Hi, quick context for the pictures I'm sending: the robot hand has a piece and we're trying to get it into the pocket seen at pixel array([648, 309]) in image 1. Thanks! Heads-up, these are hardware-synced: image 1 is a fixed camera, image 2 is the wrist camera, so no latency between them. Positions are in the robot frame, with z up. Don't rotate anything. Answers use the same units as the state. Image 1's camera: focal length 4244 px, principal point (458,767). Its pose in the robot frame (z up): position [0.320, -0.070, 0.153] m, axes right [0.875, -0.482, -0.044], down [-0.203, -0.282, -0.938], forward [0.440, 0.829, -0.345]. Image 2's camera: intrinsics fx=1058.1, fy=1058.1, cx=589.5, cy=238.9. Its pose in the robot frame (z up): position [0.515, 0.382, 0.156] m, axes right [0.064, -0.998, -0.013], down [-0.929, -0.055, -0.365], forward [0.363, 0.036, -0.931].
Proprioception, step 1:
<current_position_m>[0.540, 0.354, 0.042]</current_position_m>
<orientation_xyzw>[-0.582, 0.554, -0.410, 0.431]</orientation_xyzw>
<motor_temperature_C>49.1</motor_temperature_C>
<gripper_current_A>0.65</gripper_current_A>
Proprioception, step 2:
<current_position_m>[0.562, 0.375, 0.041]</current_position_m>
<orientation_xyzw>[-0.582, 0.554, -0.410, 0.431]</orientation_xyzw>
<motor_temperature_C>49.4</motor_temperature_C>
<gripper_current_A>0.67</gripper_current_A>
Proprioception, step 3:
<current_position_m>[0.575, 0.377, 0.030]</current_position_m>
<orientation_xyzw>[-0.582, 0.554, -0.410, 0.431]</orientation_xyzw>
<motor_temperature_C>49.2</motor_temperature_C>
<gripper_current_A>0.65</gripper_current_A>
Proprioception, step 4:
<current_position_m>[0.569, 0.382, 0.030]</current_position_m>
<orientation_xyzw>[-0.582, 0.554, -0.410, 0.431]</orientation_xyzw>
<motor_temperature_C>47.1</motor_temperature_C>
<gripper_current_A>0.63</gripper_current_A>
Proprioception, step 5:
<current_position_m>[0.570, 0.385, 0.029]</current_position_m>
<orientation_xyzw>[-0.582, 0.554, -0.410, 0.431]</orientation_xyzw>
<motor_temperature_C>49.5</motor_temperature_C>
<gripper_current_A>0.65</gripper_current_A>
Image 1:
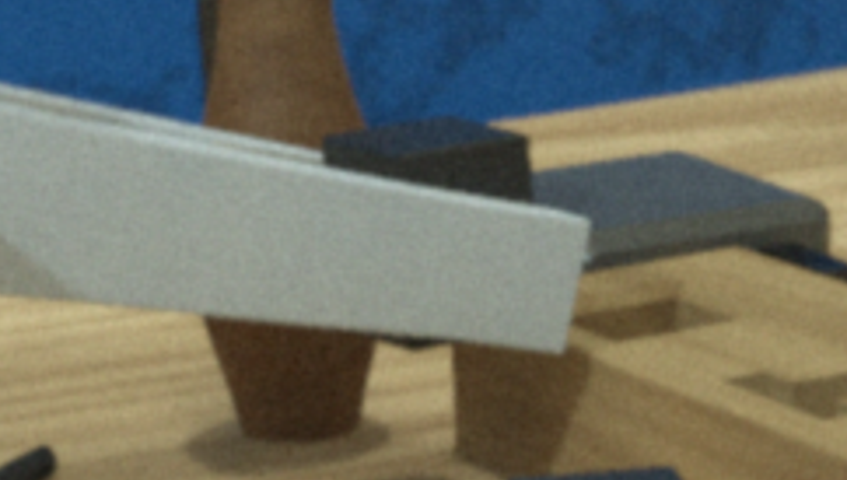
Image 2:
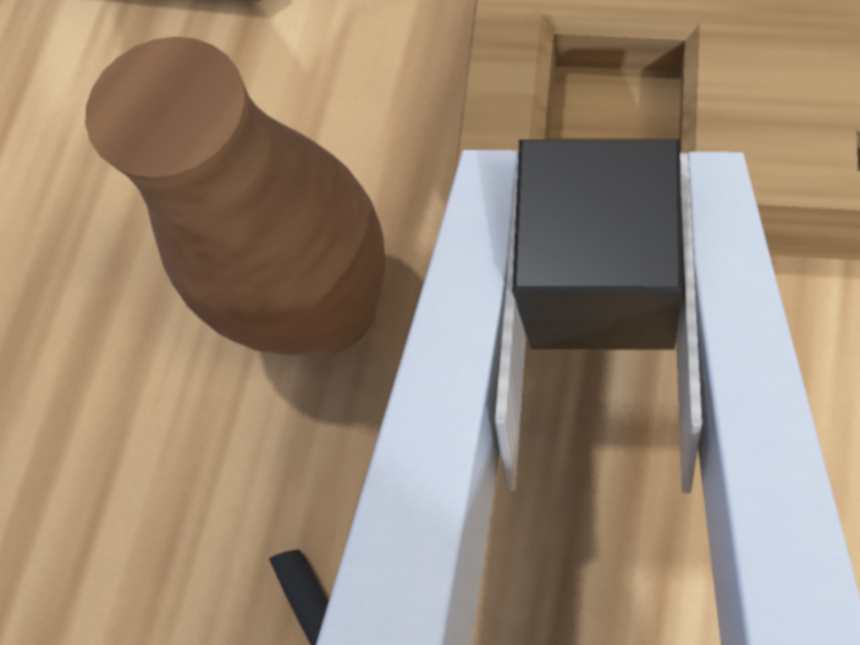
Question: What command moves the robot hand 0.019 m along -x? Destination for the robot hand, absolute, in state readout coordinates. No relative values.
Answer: [0.551, 0.385, 0.029]

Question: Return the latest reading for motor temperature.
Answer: 49.5 C

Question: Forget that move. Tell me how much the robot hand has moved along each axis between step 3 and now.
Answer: [-0.005, 0.008, -0.001]
